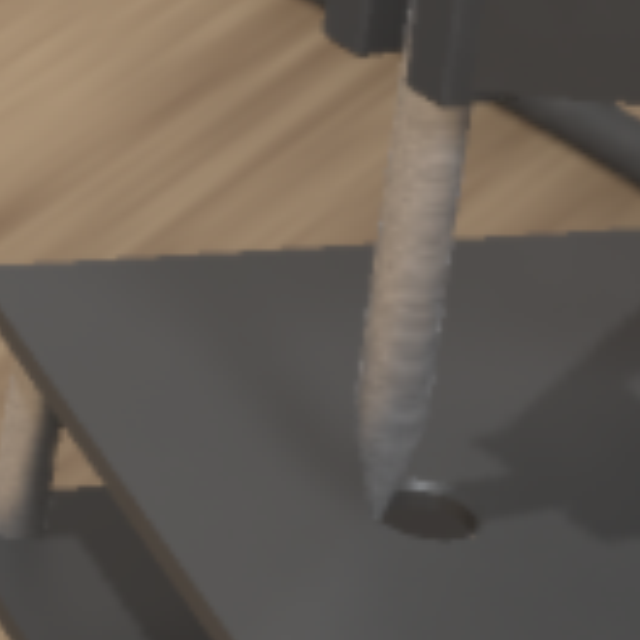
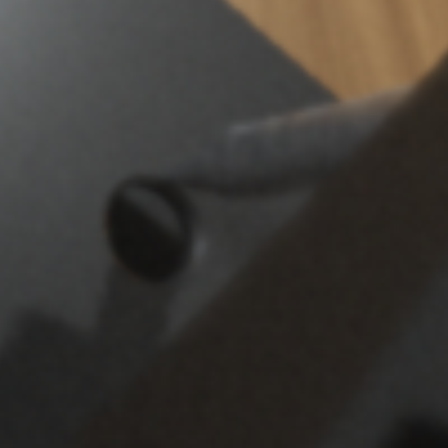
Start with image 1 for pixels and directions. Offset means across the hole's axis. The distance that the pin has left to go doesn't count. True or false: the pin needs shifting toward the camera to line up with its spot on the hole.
False

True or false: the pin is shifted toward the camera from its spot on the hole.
True

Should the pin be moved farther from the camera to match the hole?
Yes

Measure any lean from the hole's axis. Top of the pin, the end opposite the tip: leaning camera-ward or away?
Away

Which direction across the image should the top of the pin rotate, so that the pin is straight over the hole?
Right

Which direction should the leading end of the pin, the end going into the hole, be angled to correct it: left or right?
left

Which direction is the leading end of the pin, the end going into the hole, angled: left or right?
right

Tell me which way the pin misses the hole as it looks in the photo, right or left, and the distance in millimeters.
Left, 3.8 millimeters
